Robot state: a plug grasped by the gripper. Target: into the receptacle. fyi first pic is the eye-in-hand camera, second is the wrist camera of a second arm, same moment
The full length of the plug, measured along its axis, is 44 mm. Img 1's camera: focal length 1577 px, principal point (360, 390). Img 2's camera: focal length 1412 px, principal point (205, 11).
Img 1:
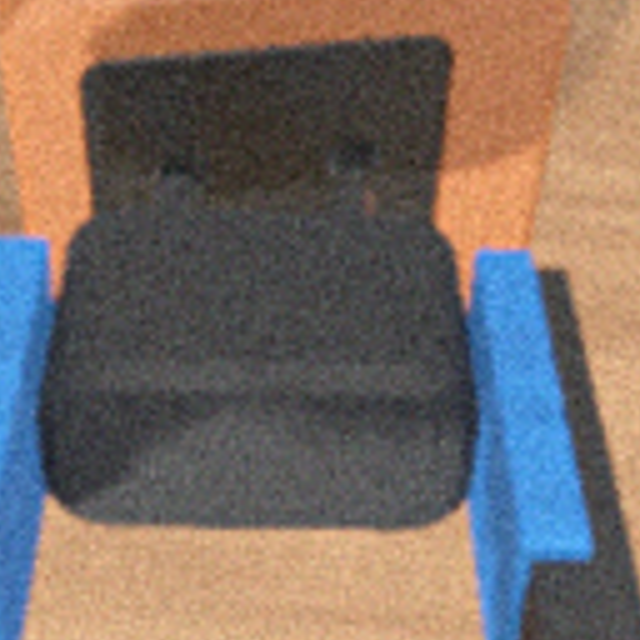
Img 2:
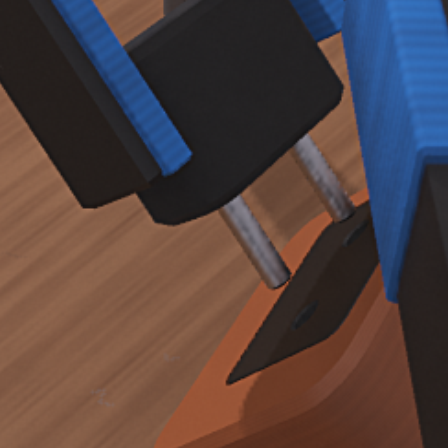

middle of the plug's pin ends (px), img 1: (264, 191)
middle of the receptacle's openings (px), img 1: (269, 165)
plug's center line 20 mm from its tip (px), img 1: (262, 301)
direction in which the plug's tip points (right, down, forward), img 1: [-0.04, -0.64, 0.77]
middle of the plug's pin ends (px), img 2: (315, 249)
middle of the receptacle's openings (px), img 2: (330, 273)
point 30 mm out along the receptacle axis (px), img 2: (196, 143)
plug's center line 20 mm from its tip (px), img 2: (247, 145)
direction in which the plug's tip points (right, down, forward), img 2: [0.54, 0.84, 0.08]
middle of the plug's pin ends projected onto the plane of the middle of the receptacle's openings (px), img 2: (334, 267)
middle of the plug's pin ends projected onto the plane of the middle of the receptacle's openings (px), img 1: (258, 165)
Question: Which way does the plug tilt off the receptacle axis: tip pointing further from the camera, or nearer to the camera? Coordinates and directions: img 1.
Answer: further
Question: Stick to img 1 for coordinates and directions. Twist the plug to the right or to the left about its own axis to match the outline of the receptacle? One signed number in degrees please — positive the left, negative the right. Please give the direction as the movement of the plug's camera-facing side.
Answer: 1
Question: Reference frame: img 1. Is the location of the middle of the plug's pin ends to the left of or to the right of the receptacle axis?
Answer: left
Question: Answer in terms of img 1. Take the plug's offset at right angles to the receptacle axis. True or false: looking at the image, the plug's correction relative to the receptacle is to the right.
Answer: True
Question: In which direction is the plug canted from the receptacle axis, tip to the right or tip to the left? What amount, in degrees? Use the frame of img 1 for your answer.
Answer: 7° right
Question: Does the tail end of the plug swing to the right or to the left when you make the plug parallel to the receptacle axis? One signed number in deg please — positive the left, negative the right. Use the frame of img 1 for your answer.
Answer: -7
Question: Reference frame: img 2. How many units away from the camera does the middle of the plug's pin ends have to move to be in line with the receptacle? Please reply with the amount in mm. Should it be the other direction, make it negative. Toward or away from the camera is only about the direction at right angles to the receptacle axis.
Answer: -1
